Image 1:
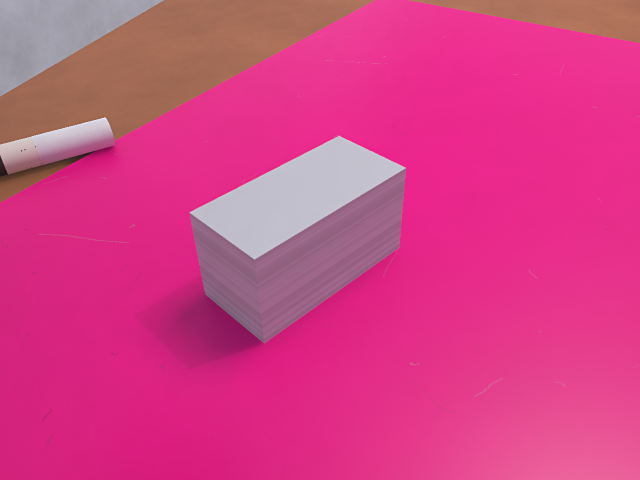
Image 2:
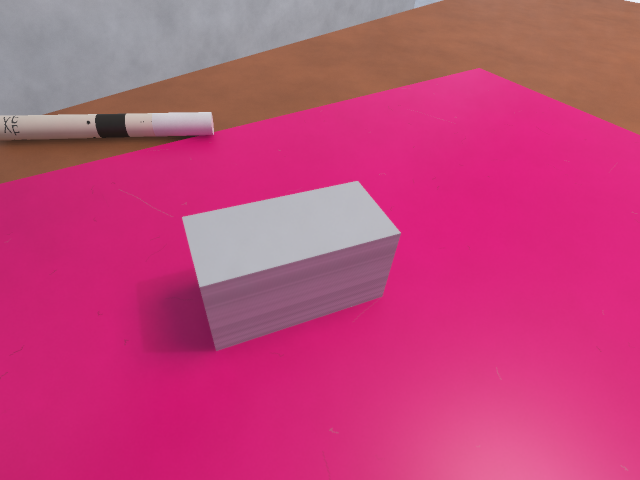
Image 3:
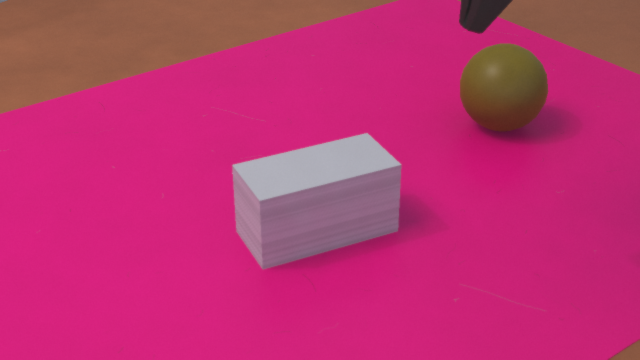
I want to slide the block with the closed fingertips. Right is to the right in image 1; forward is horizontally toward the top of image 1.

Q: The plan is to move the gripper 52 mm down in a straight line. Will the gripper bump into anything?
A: No.
